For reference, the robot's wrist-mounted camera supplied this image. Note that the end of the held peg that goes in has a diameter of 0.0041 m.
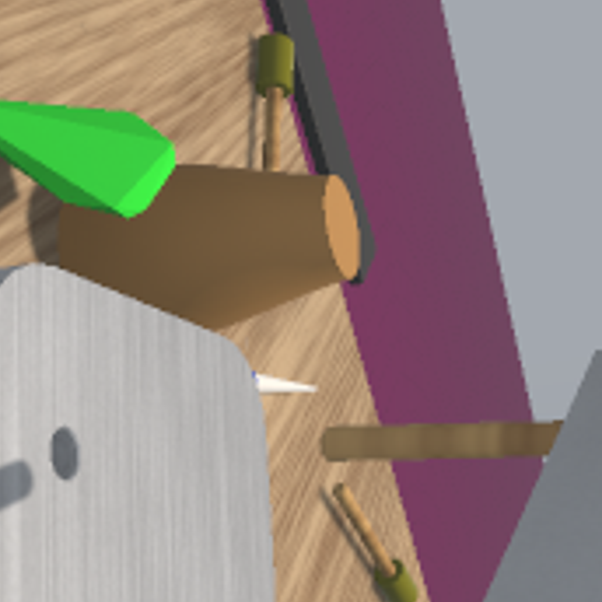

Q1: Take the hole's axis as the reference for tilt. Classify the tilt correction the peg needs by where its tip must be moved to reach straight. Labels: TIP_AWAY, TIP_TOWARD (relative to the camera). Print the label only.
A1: TIP_TOWARD
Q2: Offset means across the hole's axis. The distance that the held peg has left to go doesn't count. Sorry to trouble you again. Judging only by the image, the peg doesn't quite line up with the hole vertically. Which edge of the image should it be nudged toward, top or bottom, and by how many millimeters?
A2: Top, 3.4 mm
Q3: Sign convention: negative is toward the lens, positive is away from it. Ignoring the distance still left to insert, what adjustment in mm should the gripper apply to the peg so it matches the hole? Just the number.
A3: -3.1
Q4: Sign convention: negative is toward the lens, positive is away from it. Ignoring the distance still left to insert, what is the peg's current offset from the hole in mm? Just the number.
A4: 3.1
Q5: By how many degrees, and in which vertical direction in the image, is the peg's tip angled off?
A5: 7° up
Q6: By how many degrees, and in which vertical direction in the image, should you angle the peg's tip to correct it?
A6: 7° down
